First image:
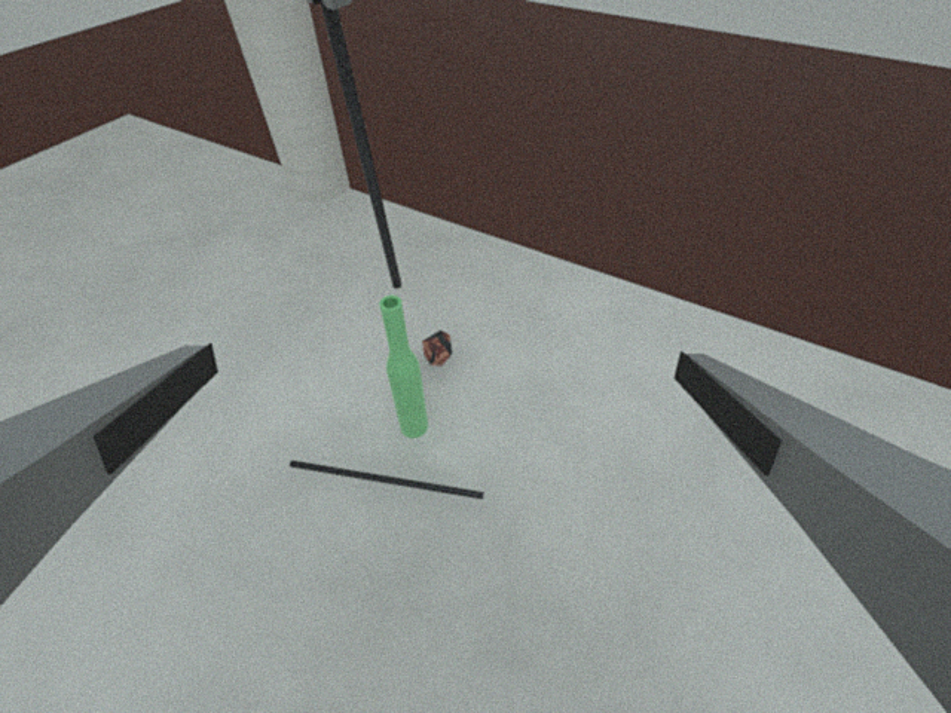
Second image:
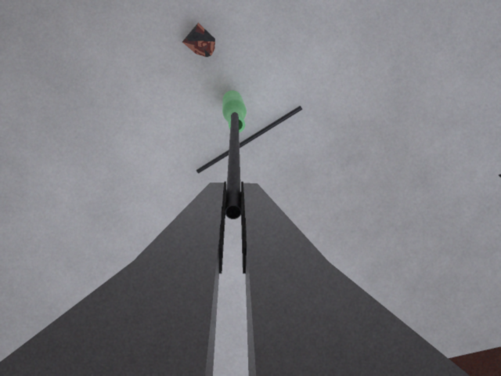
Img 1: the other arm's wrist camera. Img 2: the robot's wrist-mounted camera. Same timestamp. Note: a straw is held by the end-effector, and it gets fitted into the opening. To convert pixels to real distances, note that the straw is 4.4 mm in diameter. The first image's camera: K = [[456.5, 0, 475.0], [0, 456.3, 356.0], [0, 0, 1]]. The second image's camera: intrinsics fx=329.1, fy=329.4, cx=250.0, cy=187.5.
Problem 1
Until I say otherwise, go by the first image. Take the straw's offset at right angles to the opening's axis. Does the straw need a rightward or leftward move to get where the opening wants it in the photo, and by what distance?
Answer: Leftward, 4.5 mm

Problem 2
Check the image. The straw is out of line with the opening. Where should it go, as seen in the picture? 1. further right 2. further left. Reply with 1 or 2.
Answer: 2

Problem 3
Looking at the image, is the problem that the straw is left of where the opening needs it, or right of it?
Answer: It's right of it.

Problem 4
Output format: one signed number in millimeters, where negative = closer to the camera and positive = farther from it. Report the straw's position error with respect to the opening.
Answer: 4.8

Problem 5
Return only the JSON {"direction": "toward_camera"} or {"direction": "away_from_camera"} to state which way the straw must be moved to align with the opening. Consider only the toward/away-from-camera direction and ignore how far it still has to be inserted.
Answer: {"direction": "toward_camera"}

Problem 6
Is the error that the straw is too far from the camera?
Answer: Yes

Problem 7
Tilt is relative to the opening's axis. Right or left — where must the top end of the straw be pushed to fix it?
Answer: It must be pushed to the right.
